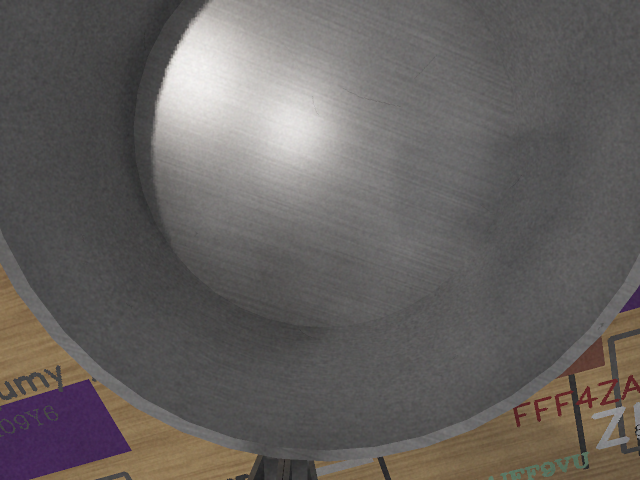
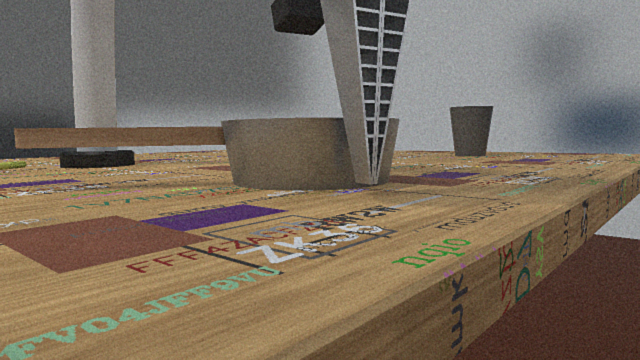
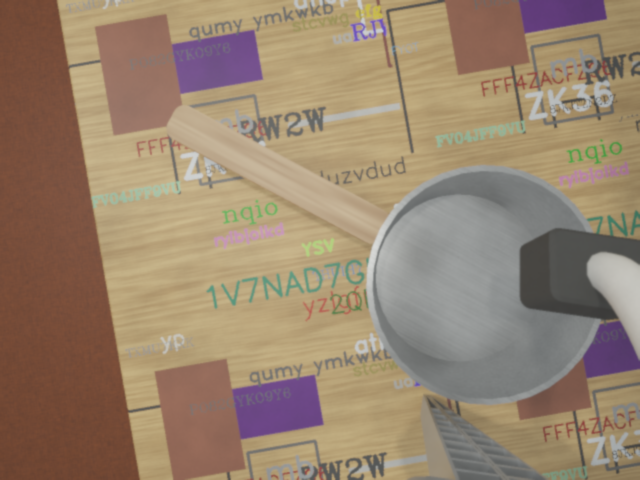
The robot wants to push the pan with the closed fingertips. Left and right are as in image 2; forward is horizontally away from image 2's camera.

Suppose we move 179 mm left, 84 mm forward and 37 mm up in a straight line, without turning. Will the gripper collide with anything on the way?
Yes.
